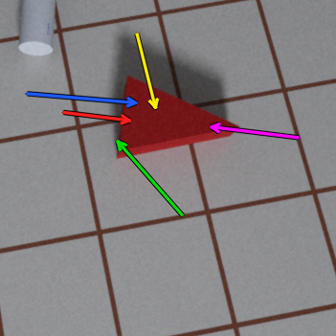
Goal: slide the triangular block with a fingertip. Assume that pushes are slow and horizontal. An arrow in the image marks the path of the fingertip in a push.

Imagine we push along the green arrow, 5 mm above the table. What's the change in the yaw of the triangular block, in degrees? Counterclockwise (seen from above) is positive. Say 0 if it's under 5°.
-29
